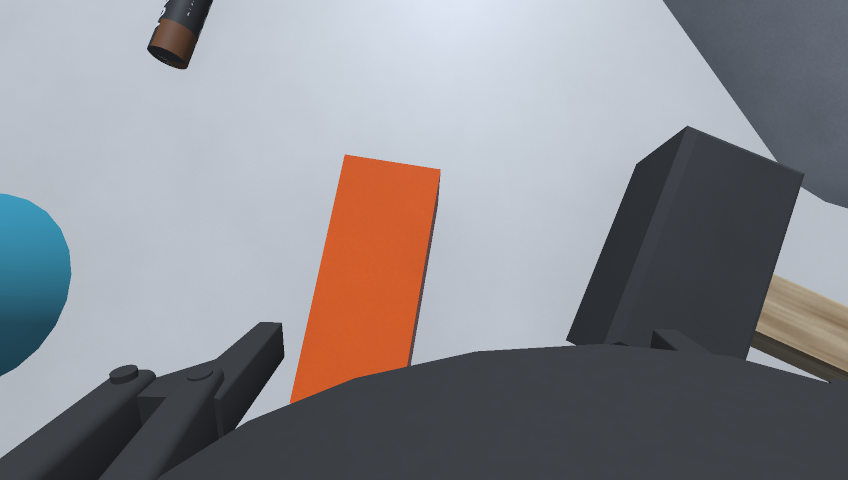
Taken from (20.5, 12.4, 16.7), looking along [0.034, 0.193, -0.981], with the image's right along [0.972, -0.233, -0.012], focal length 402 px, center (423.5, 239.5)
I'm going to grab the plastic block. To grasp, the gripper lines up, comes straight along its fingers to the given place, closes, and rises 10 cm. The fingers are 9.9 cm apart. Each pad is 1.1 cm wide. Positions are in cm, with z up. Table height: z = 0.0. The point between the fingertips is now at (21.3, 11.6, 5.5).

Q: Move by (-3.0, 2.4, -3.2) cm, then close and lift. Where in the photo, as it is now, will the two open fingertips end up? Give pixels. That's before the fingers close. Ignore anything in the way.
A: (220, 288) and (497, 292)

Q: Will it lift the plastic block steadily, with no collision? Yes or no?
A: Yes

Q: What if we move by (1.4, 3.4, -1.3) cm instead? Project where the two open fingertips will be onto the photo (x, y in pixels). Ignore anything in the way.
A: (321, 221) and (631, 225)

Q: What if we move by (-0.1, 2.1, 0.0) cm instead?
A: (269, 267) and (623, 273)
